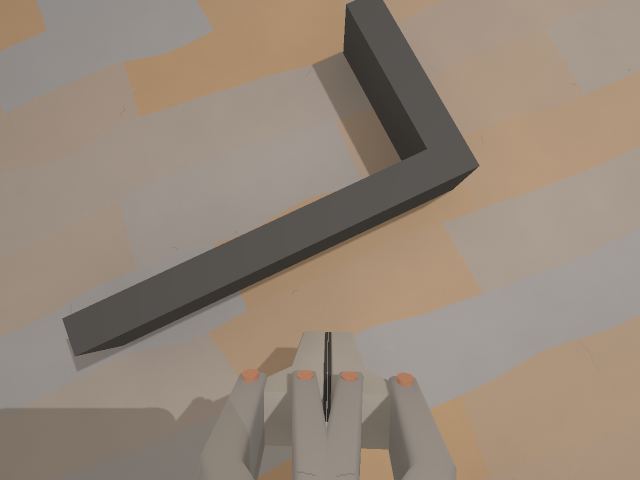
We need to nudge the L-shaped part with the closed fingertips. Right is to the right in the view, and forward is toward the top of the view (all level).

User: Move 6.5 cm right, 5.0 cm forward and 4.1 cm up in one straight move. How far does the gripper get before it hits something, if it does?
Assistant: All the way
